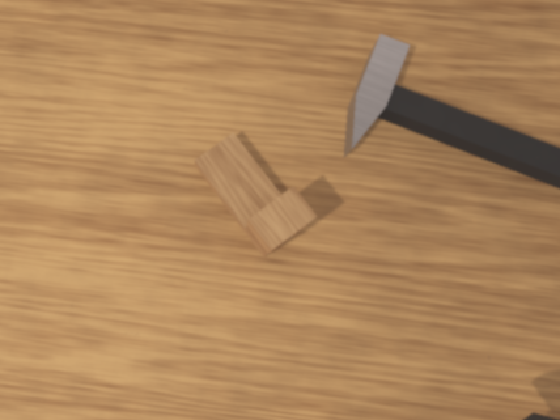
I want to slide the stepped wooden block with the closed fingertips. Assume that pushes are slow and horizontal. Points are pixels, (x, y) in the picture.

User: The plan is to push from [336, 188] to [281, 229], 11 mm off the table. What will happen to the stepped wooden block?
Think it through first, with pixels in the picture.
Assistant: In the picture, it goes mostly left.
The center of mass is at [260, 205].
The push's line passes below the center of mass.
Pushing left, below the center of mass, turns it clockwise.
Answer: It slides, and turns clockwise by about 40° (seen from above).
